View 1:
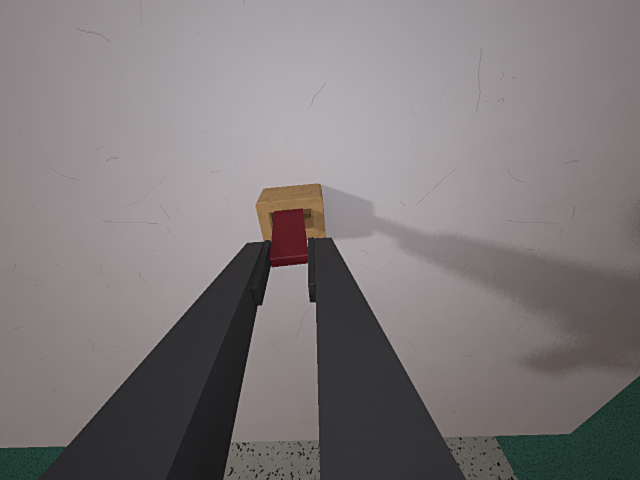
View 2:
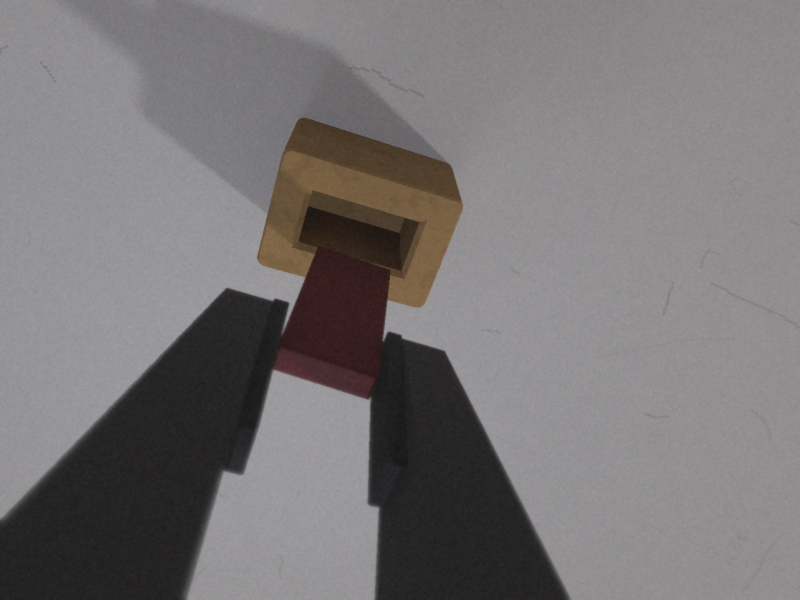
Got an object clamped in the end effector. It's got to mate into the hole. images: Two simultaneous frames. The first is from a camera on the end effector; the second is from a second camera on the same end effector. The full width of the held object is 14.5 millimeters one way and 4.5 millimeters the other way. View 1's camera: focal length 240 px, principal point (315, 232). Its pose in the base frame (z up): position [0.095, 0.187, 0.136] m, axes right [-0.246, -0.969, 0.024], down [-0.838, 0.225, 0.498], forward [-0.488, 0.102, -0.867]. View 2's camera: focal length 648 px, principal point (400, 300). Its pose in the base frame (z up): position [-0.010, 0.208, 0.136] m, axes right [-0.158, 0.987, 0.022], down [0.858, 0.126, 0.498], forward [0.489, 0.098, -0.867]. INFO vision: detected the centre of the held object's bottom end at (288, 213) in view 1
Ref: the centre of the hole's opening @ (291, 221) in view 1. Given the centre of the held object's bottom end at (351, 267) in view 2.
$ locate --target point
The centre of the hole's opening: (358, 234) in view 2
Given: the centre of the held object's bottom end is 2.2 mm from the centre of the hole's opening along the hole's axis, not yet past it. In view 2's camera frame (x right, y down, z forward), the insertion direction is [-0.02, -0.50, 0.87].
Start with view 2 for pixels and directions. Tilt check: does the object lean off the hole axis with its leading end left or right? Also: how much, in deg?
Right, 3°
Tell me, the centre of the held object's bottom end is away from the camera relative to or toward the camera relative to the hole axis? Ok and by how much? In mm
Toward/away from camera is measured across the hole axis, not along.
Away, 6.1 mm
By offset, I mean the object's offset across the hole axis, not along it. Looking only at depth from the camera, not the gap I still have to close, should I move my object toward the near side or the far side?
Toward the near side.
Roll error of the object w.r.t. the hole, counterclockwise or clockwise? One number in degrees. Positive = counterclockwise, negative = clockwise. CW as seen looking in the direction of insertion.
-2
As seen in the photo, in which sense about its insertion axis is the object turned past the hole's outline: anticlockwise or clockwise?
clockwise
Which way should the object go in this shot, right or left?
It should go right.
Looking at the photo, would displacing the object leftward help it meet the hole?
No
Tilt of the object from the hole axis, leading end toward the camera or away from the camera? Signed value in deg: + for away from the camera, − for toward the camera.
4
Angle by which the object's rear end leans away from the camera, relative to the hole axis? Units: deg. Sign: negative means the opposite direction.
-4
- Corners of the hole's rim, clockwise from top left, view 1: (270, 214), (310, 210), (312, 229), (273, 232)
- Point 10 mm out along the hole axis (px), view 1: (290, 230)
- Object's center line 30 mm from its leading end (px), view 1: (289, 248)
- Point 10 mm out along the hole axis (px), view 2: (356, 257)
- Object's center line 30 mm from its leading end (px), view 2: (332, 343)
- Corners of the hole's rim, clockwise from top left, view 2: (311, 192), (419, 224), (401, 273), (297, 244)
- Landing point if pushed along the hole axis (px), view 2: (351, 262)
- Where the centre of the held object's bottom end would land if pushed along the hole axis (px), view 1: (289, 211)
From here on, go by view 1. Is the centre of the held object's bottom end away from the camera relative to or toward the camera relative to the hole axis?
Toward
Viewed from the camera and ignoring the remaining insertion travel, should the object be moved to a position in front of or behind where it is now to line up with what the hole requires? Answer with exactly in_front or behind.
behind
